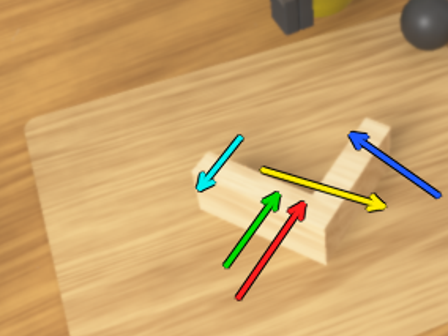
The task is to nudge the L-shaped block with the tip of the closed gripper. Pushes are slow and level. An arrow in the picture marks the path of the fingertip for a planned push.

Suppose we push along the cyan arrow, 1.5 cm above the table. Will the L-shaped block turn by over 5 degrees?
Yes.
